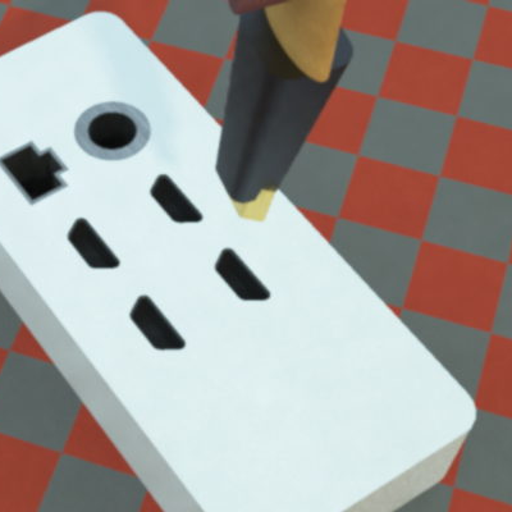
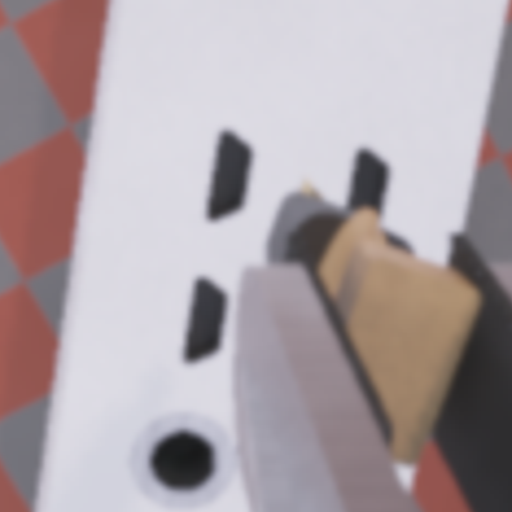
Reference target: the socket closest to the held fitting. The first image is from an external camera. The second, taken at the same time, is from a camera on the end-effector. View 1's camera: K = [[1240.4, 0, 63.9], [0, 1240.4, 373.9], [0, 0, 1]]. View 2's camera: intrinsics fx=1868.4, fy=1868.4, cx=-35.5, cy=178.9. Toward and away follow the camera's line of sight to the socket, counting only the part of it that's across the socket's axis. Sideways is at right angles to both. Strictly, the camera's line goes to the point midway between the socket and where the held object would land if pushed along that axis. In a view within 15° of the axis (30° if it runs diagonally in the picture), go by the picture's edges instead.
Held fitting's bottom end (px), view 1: [239, 197]
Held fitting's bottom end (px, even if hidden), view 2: [301, 224]
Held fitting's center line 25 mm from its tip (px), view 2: [326, 262]
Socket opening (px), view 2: [230, 177]
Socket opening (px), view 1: [239, 277]
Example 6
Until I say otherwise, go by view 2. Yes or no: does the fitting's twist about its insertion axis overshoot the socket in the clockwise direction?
Yes
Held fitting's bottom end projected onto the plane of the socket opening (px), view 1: [224, 299]
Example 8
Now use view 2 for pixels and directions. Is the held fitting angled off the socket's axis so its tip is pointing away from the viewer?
Yes
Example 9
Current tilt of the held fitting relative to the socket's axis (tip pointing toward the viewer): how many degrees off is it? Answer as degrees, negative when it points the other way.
-7
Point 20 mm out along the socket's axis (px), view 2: [248, 216]
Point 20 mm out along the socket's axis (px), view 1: [249, 210]
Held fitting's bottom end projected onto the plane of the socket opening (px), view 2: [269, 165]
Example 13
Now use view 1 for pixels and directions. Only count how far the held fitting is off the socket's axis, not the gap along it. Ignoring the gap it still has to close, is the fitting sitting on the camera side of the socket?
Yes
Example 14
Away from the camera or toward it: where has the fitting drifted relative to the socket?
Toward it
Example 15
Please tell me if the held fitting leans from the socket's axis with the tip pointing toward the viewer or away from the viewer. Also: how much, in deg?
2 degrees away
